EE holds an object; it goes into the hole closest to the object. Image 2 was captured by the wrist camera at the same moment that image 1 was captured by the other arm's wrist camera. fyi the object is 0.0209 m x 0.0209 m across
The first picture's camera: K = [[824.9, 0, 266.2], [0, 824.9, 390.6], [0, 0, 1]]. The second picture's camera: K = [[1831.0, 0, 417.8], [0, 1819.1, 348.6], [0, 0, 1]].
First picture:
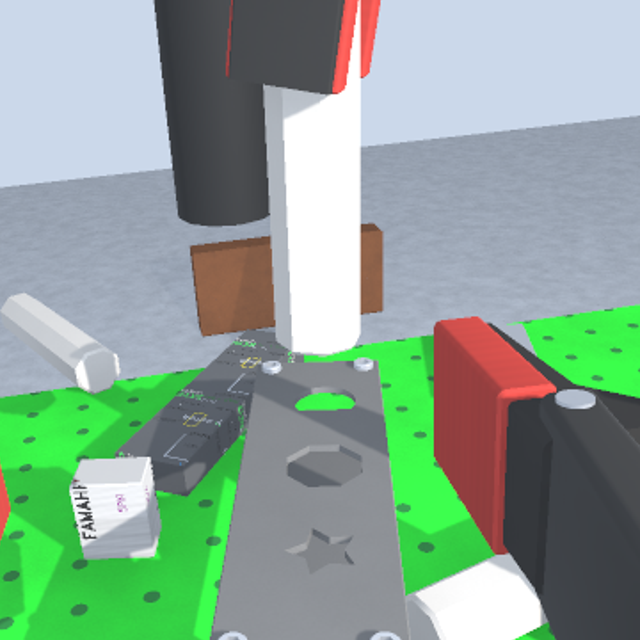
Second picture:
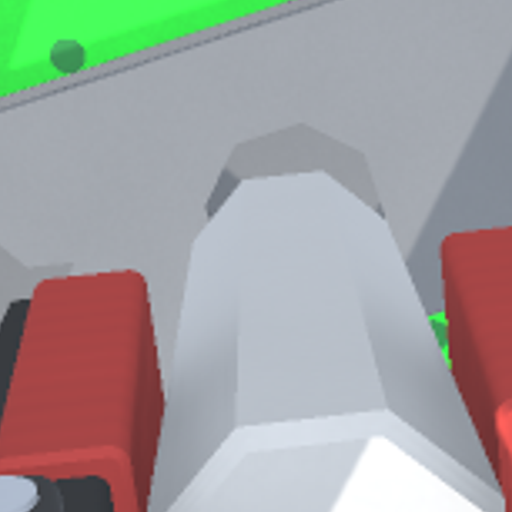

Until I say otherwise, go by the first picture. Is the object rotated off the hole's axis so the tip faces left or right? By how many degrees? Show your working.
Tip at [318, 341]
50 mm back along its center line: [313, 149]
If it were straight, that would be at [309, 150]
The difference has a component of 3.7 px right
At about 4.2 px/mm, that's 3.7 / 4.2 = 0.9 mm
Its back end leans asin(0.9 / 50) = 1° that way, so its tip points left
=> left, 1°

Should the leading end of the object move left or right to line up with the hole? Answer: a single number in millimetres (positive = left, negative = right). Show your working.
Tip at [318, 341], hole at [324, 465]
Gap along the axis ≈ 39.2 mm
Pushed straight in, it lands at [324, 465]
Its miss has a component of 0.0 px left
Scale that way ≈ 3.47 px/mm
Offset = 0.0 / 3.47 = 0.0 mm
=> 0.0
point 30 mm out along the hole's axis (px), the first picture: [319, 372]
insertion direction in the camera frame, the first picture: [0.07, 0.88, 0.47]
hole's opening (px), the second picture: [295, 212]
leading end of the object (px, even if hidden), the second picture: [294, 267]
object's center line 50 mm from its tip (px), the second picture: [308, 383]
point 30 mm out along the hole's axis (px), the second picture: [294, 252]
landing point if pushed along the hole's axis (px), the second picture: [295, 212]

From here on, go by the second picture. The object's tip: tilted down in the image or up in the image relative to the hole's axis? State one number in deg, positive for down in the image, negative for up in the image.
-1

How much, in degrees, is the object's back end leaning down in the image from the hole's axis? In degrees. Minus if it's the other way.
1
